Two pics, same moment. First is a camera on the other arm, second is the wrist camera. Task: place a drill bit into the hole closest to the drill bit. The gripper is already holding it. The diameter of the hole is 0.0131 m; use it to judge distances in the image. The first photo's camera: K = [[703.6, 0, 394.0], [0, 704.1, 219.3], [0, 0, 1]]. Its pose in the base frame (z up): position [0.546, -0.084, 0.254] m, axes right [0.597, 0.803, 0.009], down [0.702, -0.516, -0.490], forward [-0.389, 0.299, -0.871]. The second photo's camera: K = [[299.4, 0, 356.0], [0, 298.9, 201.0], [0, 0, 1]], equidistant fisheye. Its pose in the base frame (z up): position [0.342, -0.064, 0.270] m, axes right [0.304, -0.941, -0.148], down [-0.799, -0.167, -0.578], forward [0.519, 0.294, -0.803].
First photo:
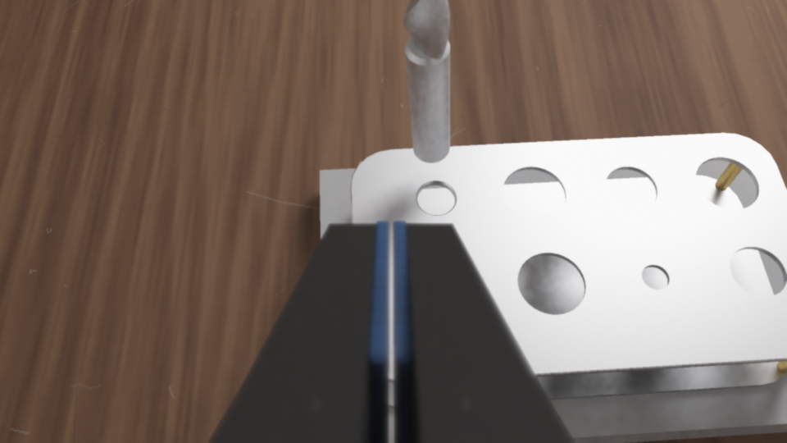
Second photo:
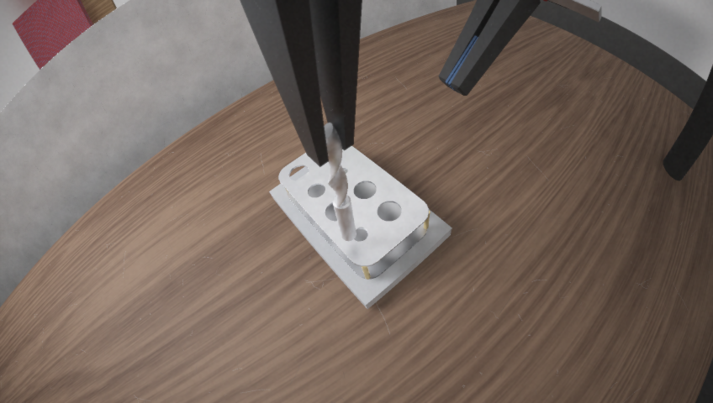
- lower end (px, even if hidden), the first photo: (431, 149)
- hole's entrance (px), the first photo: (436, 197)
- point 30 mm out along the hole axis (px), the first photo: (442, 147)
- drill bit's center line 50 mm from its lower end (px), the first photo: (427, 49)
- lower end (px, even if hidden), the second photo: (348, 235)
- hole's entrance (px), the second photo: (360, 234)
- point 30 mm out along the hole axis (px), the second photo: (354, 215)
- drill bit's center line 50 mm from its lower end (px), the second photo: (341, 201)
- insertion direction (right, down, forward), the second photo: [0.15, 0.58, 0.80]
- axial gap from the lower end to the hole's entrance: 13.8 mm
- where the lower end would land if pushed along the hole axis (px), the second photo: (351, 242)
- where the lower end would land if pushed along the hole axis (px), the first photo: (429, 172)

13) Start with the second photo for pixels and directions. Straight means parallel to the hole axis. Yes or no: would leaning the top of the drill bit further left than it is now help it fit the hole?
yes

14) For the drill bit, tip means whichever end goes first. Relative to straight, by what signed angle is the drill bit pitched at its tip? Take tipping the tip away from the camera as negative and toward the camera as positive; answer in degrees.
-3.5°

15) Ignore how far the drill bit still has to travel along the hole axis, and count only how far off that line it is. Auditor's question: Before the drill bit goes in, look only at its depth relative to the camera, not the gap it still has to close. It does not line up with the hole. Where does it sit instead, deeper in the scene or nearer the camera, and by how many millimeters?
Nearer the camera, 5.7 mm
